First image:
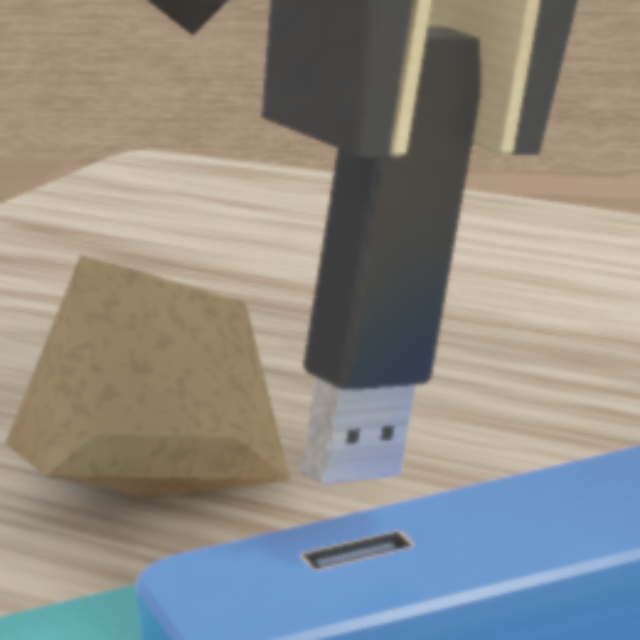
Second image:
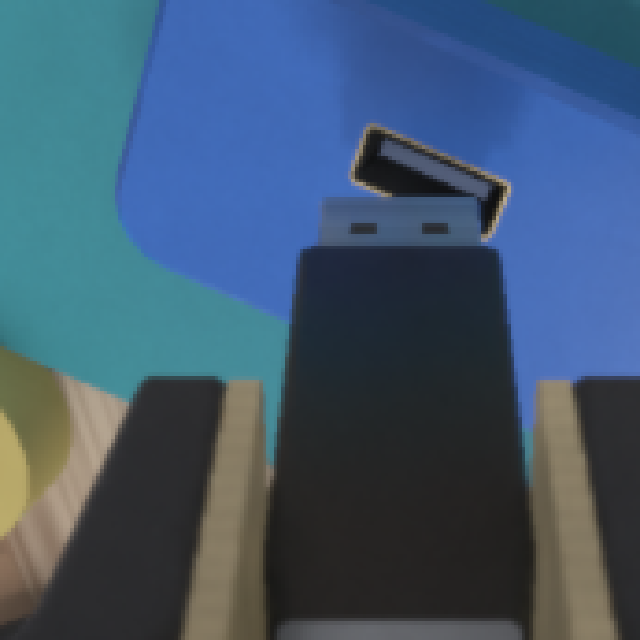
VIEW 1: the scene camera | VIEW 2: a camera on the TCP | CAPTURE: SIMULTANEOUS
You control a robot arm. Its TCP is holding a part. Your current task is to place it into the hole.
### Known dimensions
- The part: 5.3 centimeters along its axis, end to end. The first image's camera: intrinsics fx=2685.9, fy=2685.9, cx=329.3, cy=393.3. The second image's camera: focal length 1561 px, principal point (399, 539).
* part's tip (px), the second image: (399, 223)
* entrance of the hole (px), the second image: (429, 182)
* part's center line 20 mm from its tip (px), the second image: (399, 350)
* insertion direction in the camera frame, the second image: [0.25, -0.50, 0.83]
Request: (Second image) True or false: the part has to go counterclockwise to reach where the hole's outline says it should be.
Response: False.
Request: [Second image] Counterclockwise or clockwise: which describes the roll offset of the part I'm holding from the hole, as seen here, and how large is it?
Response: Counterclockwise, 18.8°.
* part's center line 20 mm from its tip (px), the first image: (377, 311)
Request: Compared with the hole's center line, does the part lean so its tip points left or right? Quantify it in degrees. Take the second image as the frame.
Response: 14.2 degrees left
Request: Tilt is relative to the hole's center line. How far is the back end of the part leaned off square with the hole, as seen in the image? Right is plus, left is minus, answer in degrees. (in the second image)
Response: 14.2°
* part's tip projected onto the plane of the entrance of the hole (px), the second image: (429, 183)
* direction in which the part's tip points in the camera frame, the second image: [0.00, -0.59, 0.81]
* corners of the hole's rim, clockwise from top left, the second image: (370, 125), (508, 185), (487, 238), (351, 178)
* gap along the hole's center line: 1.0 cm
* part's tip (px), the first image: (350, 474)
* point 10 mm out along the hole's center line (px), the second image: (399, 222)
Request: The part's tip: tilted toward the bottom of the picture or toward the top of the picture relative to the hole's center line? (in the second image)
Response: up
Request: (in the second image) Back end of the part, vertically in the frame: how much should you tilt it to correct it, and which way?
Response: 4.9°, up
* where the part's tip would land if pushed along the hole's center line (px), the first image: (357, 550)
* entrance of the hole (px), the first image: (357, 550)
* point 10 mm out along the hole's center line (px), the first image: (349, 473)
